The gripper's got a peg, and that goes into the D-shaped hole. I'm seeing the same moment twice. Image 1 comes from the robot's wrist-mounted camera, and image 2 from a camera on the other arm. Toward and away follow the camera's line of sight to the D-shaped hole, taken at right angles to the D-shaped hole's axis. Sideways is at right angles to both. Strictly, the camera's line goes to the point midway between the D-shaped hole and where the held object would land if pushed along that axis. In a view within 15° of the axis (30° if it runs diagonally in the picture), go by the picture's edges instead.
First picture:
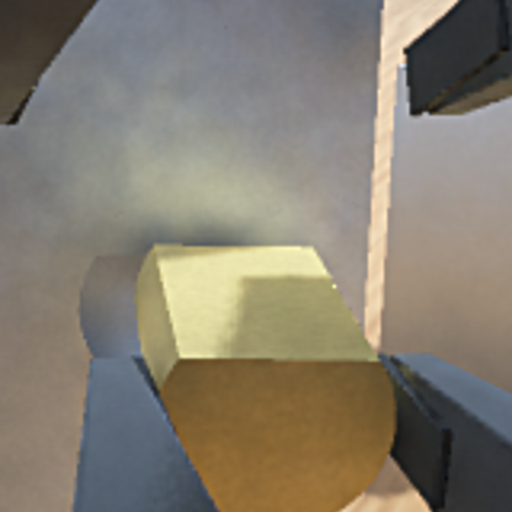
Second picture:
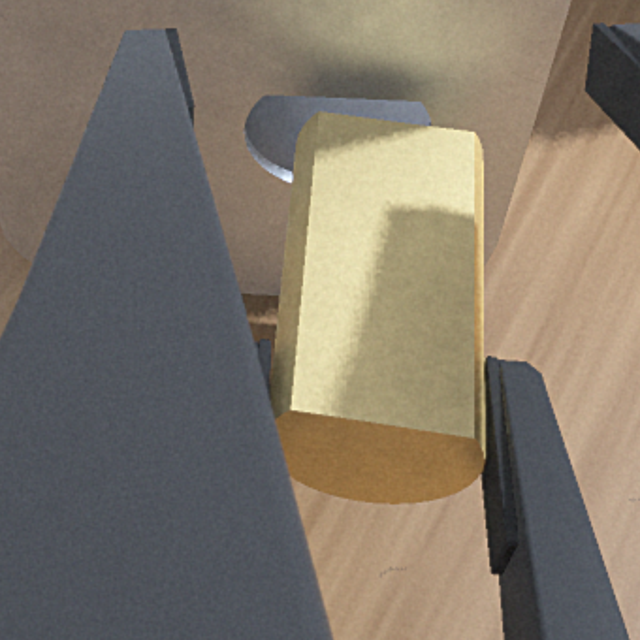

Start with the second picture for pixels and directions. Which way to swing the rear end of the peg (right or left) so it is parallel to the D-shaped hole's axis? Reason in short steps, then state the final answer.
Tip at (388,155)
30 mm back along its center line: (375,400)
If it were straight, that would be at (403,403)
The difference has a component of 27.9 px left
At about 10.72 px/mm, that's 27.9 / 10.72 = 2.6 mm
Its rear end leans asin(2.6 / 30) = 5° that way, so its tip points right
=> right
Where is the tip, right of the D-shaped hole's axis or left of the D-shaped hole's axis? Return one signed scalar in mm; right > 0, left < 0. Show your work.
Tip at (388,155), D-shaped hole at (337,133)
Gap along the axis ≈ 4.3 mm
Pushed straight in, it lands at (386,124)
Its miss has a component of 49.5 px right
Scale that way ≈ 9.11 px/mm
Offset = 49.5 / 9.11 = 5.4 mm
=> 5.4
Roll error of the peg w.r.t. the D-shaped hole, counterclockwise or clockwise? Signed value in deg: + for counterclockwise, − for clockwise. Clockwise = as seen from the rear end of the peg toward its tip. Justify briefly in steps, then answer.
Across its tip, its midline runs from (296,142) to (480,167)
Matched to the D-shaped hole, that would run from (296,144) to (481,165)
So it's rolled about 2° clockwise
=> -2
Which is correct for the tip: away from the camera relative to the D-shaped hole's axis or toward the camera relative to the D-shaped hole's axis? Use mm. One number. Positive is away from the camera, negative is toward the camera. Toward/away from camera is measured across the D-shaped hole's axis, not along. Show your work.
The second picture: tip at (388,155), D-shaped hole at (337,133)
The first picture: tip at (229,298), D-shaped hole at (174,306)
Let g be the gap along the axis, d the offset away from the second picture's camera, and s the offset to the right in the second picture
s ≈ 5.4 mm
In the second picture it looks 2.5 mm out along the axis: 0.77 g + 0.64 d - 0.01 s = 2.5
In the first picture it looks 2.0 mm out along the axis: 0.34 g + 0.89 d + 0.32 s = 2.0
Solving: g = 4.5 mm, d = -1.4 mm
=> -1.4
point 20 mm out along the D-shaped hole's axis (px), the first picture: (206,367)
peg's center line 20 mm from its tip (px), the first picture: (252,361)
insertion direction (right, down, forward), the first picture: [-0.03, -0.35, 0.94]
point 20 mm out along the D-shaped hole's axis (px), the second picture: (342,284)
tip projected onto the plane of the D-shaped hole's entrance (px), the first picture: (222,287)
